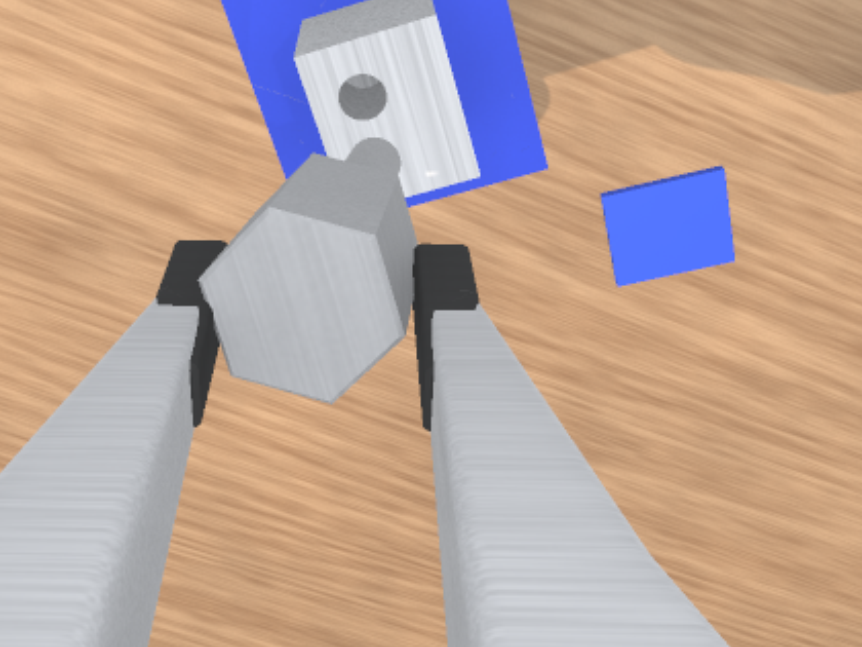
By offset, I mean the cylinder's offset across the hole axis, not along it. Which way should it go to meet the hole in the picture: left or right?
Left
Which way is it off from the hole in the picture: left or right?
Right
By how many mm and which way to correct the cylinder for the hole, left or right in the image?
2.1 mm left
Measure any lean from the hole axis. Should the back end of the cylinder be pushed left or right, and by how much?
Right, 7°
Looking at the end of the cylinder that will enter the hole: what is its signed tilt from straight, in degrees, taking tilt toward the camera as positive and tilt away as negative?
-10°
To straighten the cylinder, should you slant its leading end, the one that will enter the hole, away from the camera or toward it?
toward
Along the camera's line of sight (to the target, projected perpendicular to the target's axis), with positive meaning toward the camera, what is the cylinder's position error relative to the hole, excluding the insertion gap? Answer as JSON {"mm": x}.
{"mm": -0.9}
